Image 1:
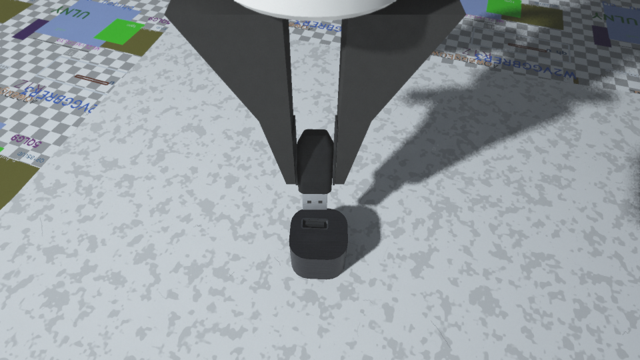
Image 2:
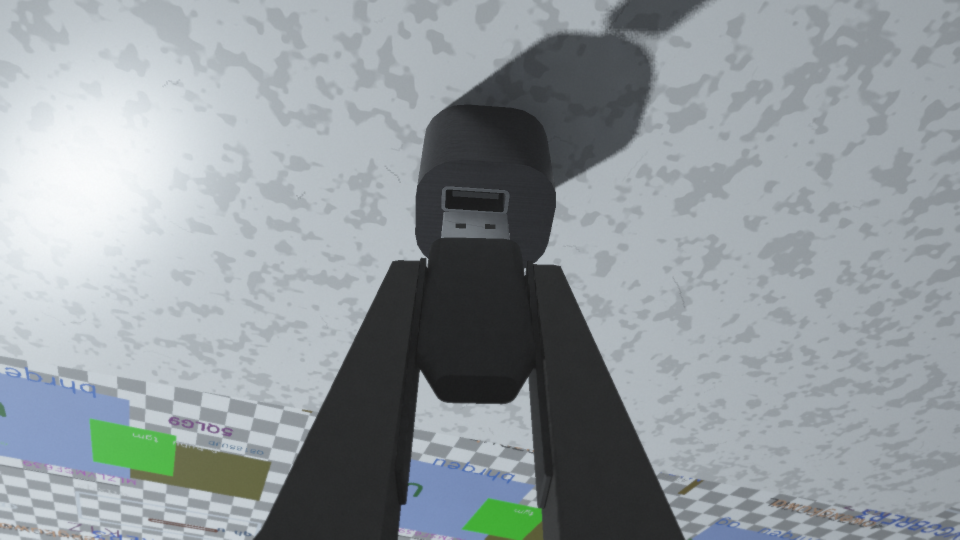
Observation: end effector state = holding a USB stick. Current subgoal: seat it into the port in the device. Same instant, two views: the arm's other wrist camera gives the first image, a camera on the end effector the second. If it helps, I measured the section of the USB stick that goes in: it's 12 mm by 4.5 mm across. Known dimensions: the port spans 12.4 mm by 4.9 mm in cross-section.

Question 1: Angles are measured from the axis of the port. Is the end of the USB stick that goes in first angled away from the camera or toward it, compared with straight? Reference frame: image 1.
toward
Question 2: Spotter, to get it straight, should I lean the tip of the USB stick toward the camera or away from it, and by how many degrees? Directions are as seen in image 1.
Away from the camera, 11°
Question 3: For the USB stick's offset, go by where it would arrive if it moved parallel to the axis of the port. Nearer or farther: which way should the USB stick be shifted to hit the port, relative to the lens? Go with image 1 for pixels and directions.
Nearer
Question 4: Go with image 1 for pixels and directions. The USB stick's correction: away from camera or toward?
Toward the camera.
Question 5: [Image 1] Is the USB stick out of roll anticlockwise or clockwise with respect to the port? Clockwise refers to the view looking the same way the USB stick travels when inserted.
Anticlockwise
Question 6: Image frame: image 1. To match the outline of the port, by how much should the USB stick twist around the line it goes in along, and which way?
Clockwise, 3°.
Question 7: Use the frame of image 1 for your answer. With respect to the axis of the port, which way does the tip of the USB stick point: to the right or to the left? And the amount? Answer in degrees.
Left, 1 degree
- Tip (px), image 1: (314, 206)
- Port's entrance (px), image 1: (314, 223)
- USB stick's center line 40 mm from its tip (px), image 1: (315, 141)
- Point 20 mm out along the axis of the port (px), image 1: (314, 201)
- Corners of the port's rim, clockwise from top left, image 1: (302, 219), (326, 220), (326, 228), (302, 227)
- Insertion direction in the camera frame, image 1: [0.00, 0.62, 0.79]
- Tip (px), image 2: (475, 222)
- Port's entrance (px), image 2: (475, 200)
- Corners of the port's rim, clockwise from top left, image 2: (445, 189), (506, 193), (503, 212), (444, 208)
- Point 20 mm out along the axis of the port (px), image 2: (473, 265)
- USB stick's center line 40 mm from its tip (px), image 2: (476, 363)
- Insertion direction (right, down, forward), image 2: [0.01, -0.67, 0.75]
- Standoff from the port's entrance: 11 mm
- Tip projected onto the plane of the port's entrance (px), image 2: (475, 188)
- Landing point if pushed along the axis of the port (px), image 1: (314, 218)
